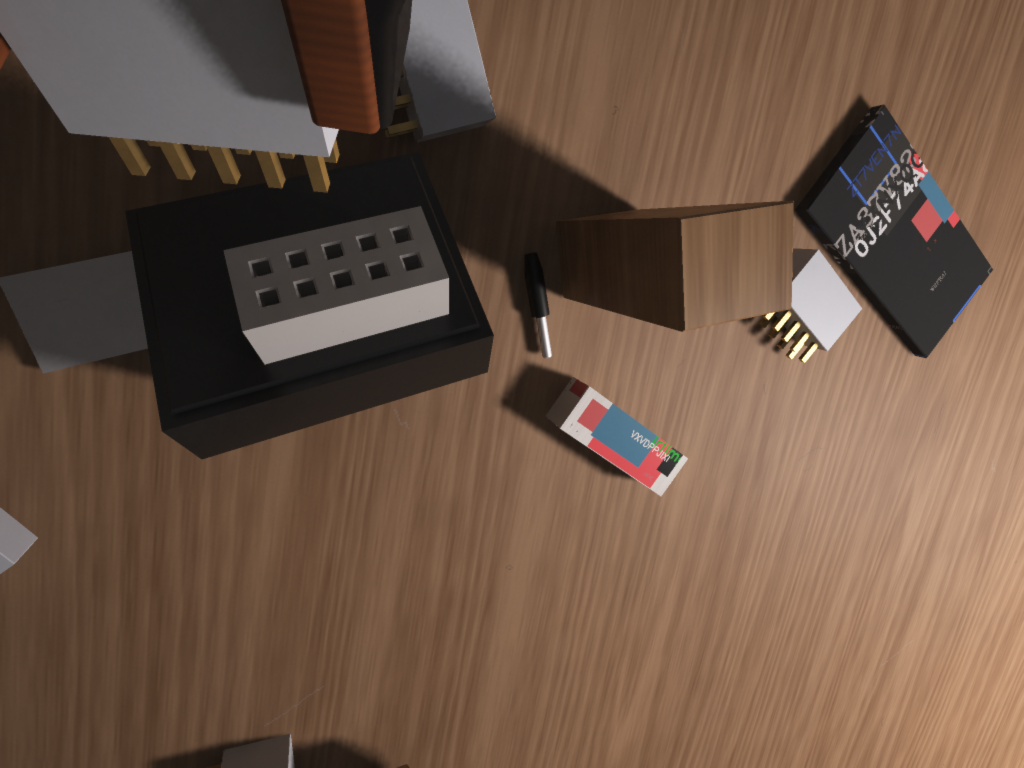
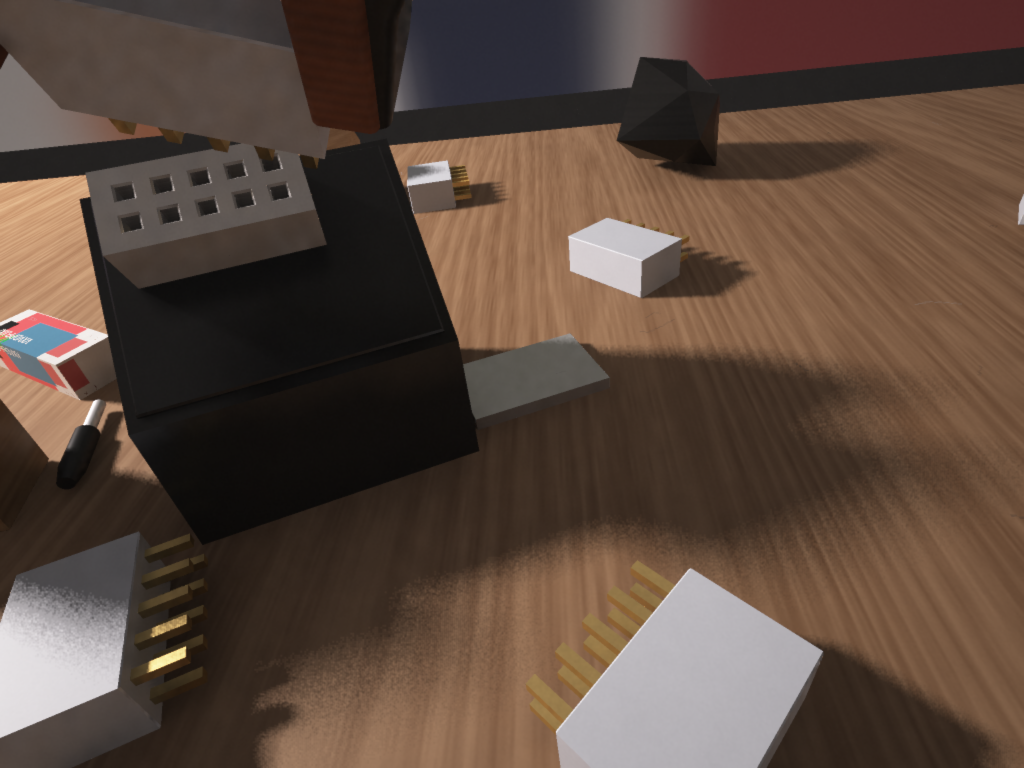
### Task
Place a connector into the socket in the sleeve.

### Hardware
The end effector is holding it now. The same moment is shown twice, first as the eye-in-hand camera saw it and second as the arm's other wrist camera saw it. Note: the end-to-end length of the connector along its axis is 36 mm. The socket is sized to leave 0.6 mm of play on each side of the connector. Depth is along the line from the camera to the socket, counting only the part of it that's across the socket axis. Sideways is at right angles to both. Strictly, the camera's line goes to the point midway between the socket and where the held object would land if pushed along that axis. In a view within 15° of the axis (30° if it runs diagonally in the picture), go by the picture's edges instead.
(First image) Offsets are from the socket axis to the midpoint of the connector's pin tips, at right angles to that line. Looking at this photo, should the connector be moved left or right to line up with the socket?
It should be moved right.
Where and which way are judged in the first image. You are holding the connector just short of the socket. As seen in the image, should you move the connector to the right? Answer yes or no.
Yes
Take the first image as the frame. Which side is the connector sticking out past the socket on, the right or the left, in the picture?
left
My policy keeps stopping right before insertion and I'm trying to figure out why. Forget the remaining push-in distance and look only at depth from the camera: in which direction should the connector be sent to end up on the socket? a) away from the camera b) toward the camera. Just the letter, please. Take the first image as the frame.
b
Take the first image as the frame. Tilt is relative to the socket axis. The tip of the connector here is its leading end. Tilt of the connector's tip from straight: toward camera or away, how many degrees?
Toward, 7°
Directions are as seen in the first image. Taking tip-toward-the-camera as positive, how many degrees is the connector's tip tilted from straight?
7 degrees
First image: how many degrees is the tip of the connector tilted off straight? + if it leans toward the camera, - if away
+7°
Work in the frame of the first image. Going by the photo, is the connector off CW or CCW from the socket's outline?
It's off 25° CW.
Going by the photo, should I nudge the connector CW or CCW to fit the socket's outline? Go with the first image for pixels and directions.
Nudge it 25° CCW.
